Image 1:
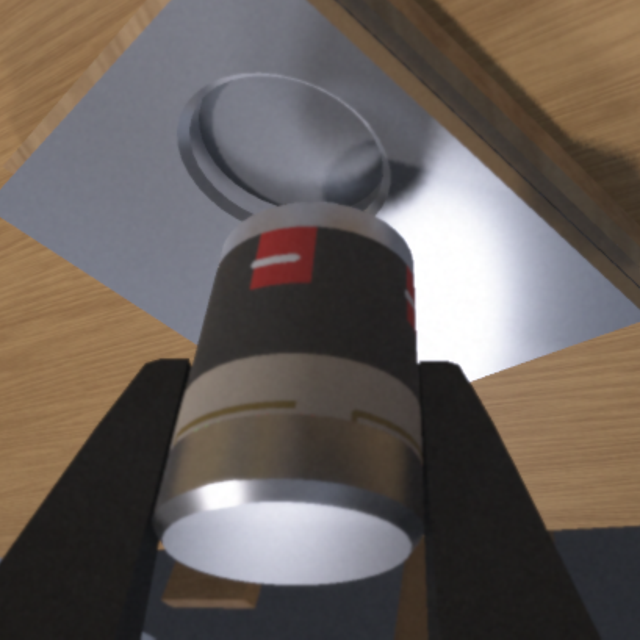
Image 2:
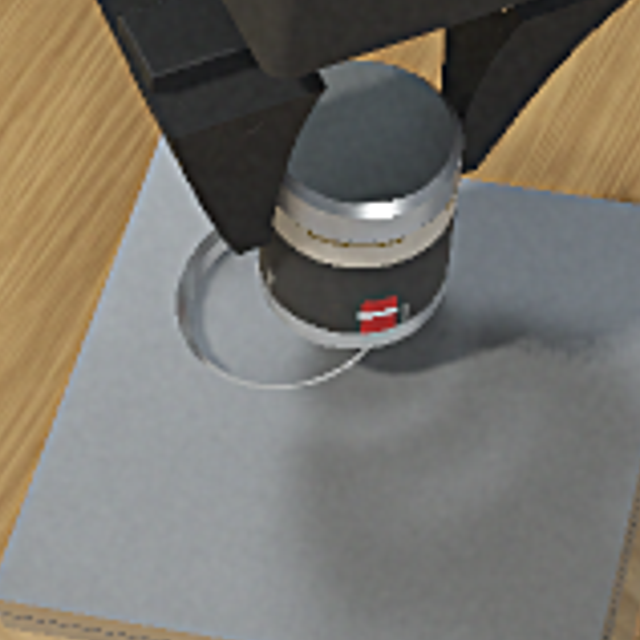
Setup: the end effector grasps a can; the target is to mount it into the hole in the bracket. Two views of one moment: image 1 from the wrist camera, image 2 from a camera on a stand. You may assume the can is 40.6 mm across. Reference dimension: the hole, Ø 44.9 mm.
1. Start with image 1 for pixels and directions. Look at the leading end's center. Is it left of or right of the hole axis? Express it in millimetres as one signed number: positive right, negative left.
15
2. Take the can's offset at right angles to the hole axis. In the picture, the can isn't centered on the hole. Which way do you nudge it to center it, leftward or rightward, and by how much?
Leftward, 15 mm
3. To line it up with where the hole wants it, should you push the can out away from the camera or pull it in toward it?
Pull in
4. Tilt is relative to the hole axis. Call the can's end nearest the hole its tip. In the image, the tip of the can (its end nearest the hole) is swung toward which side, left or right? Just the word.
left
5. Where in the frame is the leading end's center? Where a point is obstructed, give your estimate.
(319, 258)
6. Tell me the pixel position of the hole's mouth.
(282, 164)
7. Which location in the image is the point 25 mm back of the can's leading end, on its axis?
(307, 374)
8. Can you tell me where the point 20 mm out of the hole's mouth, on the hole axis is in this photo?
(249, 233)
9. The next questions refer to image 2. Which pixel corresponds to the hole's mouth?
(286, 291)
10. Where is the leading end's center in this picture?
(352, 275)
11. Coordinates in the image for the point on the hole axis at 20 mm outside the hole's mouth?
(272, 243)
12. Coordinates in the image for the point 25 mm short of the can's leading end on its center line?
(357, 207)
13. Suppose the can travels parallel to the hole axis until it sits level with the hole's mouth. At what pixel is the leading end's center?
(360, 307)
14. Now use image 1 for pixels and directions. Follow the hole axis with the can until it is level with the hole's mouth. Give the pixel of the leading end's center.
(335, 211)
